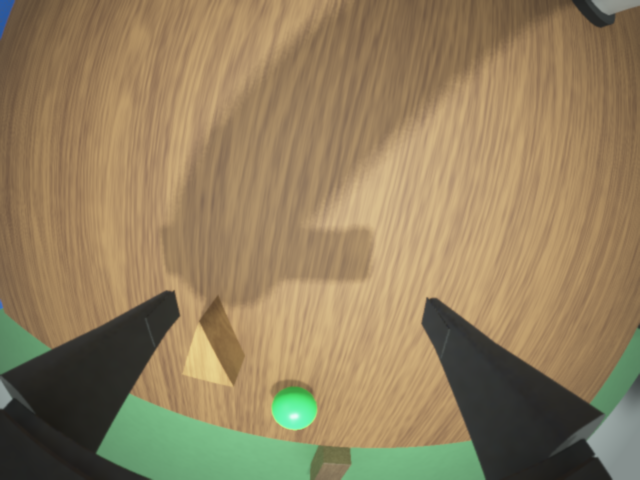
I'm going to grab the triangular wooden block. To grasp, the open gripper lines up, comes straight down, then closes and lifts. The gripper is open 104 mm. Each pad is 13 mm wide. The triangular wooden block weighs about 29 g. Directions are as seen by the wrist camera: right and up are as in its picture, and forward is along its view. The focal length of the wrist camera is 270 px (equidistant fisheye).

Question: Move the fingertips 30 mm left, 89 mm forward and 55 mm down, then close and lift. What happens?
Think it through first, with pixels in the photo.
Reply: Open fingertips: (206, 343) and (336, 351)
Their height above the table: 15 mm
Way in: a finger hits the triangular wooden block at (193, 355).
Answer: A finger hits the triangular wooden block on the way in.
